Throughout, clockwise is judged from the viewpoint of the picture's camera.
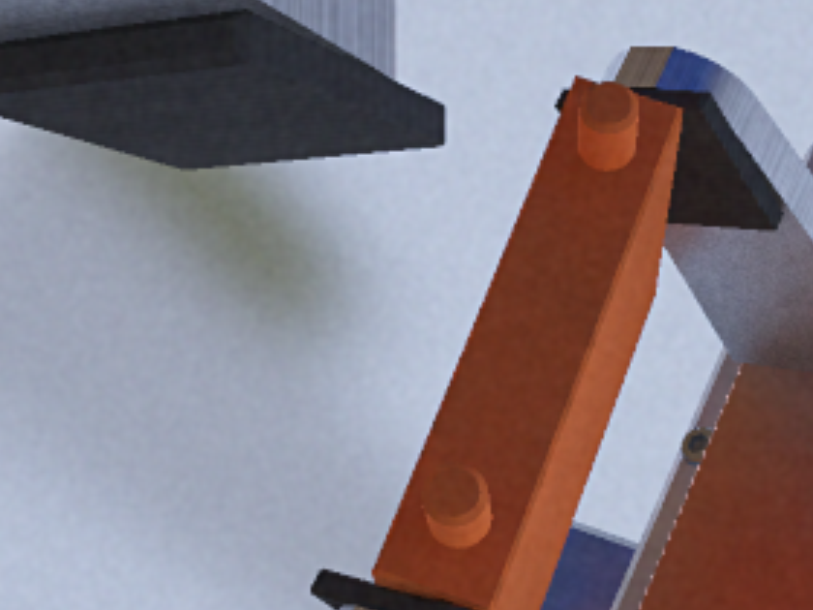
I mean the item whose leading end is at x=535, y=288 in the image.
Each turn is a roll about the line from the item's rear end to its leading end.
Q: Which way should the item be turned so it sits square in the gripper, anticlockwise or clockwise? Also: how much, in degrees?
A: Clockwise, 3.7 degrees
